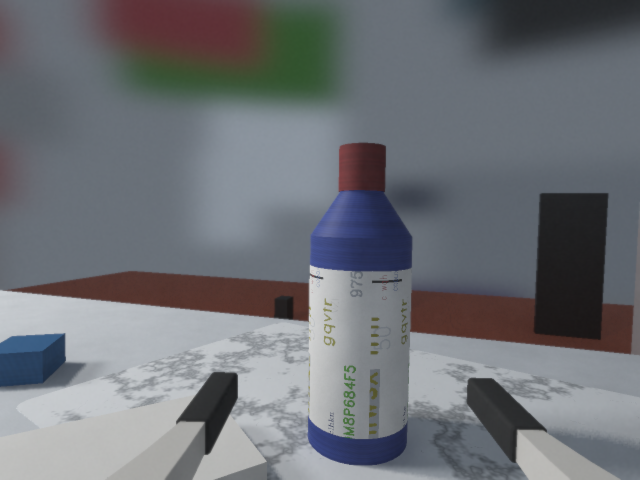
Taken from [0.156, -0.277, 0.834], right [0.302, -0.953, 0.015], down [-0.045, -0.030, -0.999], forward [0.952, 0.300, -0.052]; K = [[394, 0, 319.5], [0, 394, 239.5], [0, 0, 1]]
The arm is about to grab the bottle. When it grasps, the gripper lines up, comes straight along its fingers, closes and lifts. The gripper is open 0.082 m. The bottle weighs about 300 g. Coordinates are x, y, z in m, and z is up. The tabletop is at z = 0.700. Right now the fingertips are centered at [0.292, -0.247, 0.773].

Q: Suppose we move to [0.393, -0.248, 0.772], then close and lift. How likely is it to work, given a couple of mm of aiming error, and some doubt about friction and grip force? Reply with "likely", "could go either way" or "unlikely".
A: unlikely

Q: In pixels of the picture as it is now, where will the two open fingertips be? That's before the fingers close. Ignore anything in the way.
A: [323, 322] and [460, 325]
